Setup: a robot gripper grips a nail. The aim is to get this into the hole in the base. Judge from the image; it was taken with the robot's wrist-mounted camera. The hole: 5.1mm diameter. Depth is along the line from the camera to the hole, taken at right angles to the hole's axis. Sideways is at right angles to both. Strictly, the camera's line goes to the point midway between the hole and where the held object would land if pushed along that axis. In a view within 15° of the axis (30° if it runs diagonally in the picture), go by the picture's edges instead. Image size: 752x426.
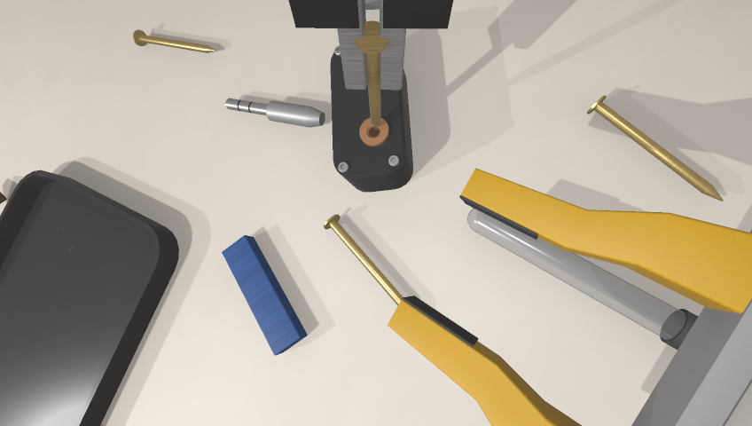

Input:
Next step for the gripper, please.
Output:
Tilt the nail's upper end 10° left and 6° away from the camera, pivoting on its tip. Shift the nail 1.7 mm left and 0.8 mm towards the camera. Then guide it straight in.
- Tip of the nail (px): (376, 127)
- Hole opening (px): (373, 130)
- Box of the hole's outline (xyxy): [368, 125, 379, 136]
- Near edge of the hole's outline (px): (376, 135)
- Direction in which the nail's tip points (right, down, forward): [0.03, 0.19, 0.98]
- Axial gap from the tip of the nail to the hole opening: 0.2 mm
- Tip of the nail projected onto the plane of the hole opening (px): (376, 127)
